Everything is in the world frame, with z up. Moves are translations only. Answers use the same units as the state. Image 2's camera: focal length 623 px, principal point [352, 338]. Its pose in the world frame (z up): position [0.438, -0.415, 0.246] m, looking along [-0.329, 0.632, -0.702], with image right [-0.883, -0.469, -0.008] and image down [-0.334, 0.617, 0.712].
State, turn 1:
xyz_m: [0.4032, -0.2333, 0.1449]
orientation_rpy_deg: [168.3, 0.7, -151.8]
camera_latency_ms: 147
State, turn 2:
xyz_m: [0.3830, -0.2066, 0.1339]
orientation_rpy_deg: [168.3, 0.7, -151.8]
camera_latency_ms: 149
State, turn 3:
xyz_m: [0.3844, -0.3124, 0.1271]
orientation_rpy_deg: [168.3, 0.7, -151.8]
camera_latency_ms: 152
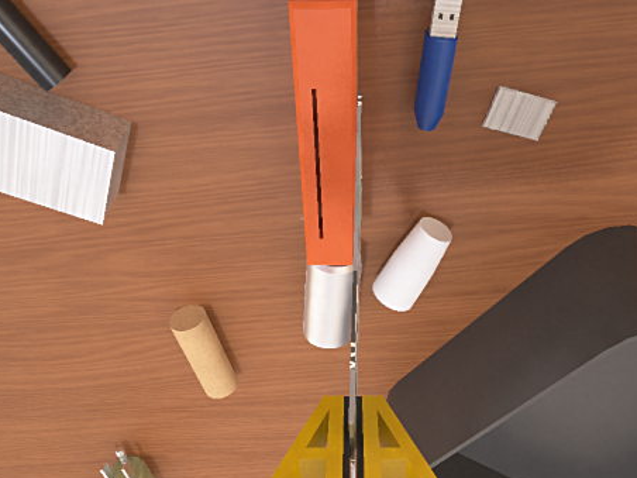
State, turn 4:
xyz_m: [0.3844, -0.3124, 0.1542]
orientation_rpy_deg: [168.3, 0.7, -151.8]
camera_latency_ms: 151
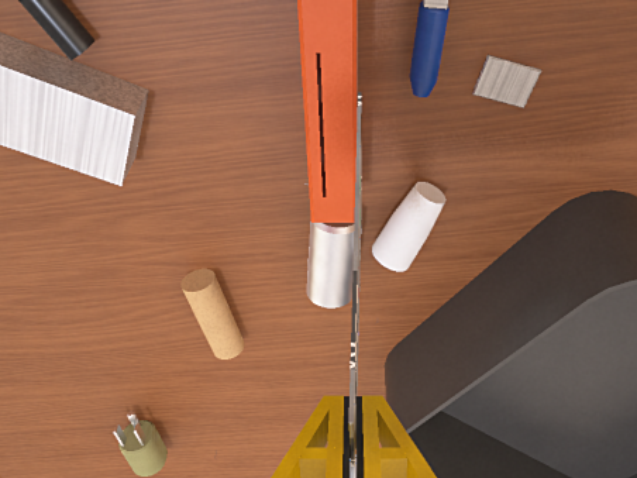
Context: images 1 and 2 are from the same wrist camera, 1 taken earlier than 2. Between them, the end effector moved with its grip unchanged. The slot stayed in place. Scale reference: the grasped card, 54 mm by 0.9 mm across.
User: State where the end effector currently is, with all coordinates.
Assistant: [0.3844, -0.3124, 0.1542]
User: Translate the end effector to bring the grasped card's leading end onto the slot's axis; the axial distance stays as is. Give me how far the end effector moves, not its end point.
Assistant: [0.0054, 0.0188, 0.0000]
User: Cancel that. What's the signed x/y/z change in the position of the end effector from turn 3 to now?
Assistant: [0.0000, 0.0000, 0.0271]
